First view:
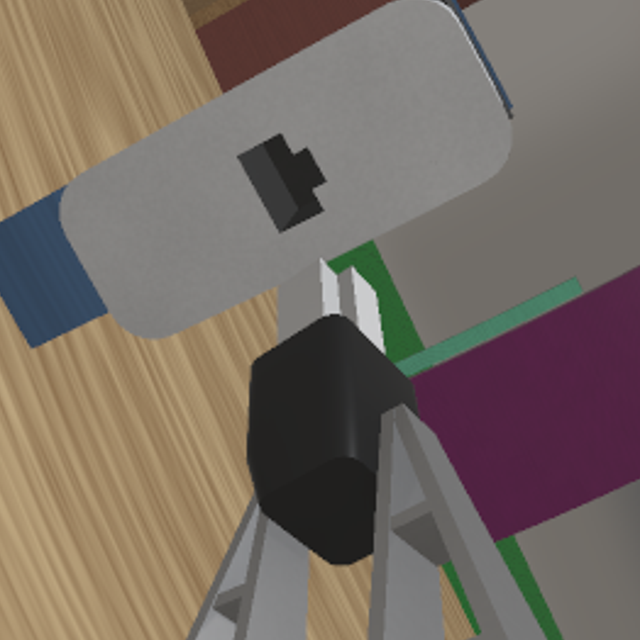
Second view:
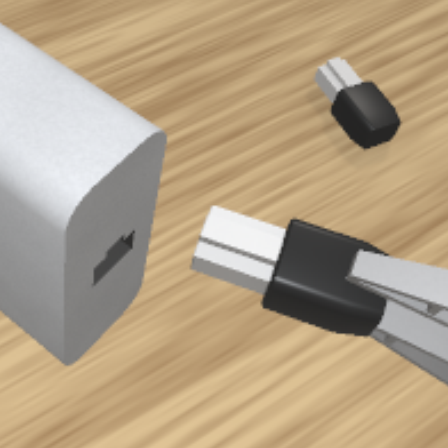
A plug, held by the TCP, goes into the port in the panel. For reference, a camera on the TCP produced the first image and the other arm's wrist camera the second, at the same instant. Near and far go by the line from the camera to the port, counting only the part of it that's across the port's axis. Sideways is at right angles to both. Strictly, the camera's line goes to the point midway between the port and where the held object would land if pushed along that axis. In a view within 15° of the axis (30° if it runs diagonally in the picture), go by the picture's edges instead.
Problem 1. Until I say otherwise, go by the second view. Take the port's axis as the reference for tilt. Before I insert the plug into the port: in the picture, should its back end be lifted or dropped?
Dropped

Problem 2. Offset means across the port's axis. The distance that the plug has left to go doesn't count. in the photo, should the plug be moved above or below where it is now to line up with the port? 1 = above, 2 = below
2

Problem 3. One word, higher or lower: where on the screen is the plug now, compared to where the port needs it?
higher

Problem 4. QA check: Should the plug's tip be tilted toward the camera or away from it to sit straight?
The tip should be tilted 9° away from the camera.

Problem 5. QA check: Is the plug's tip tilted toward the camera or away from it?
The tip is tilted 9° toward the camera.

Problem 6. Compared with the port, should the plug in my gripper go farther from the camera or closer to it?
It should go closer to the camera.

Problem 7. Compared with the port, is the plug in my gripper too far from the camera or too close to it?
It's too far from the camera.

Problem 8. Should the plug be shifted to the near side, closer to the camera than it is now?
Yes
